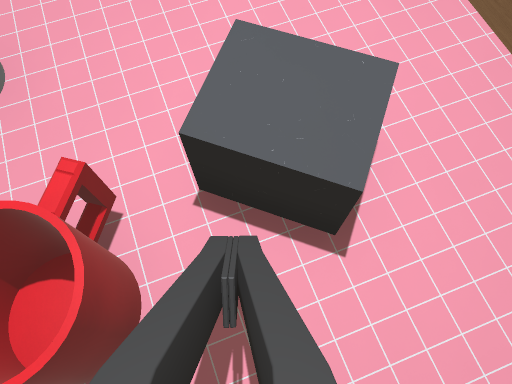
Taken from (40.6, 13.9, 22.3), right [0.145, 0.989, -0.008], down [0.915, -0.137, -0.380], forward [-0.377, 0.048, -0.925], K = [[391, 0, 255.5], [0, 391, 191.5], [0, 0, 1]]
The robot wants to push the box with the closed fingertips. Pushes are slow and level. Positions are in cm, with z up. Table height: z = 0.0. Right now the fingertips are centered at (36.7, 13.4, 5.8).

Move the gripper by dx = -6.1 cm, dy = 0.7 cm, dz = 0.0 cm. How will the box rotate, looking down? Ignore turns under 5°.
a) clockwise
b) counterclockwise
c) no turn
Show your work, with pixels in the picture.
The push goes from (234, 256) to (233, 132).
In the picture, it goes mostly up.
The center of mass is at (288, 133). Projected to the push's height, it's at (291, 107).
The push's line passes left of the center of mass.
Pushing up, left of the center of mass, turns it clockwise.
Answer: a

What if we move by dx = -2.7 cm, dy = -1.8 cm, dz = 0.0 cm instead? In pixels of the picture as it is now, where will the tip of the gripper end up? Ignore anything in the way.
(187, 204)

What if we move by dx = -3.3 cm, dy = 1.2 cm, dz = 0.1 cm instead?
(250, 182)

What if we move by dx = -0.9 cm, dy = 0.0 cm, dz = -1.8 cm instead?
(234, 246)

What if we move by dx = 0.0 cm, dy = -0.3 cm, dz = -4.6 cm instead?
(233, 277)
